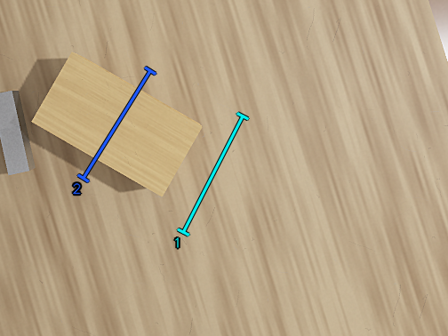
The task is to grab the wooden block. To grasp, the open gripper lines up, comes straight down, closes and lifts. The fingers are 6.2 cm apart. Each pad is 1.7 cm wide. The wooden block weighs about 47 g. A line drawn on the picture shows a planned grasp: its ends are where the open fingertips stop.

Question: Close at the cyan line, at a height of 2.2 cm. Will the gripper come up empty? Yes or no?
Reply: Yes
